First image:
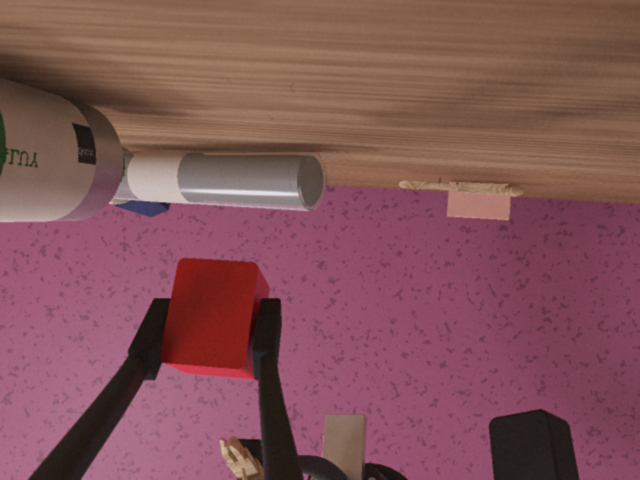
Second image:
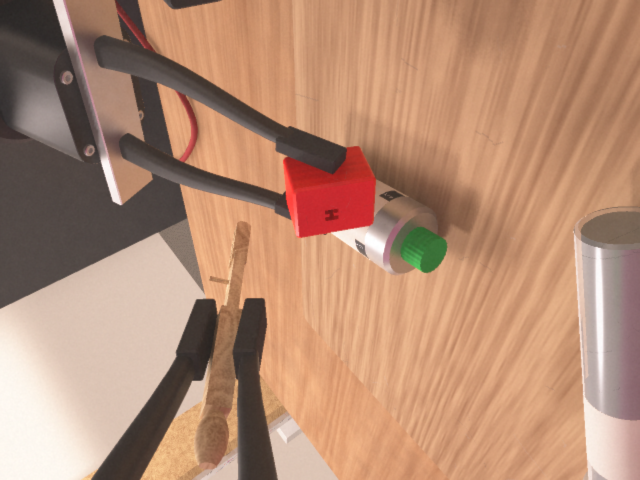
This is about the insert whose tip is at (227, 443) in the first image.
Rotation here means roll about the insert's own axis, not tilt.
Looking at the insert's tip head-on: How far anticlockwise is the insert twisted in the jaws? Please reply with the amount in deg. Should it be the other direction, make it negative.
21.4
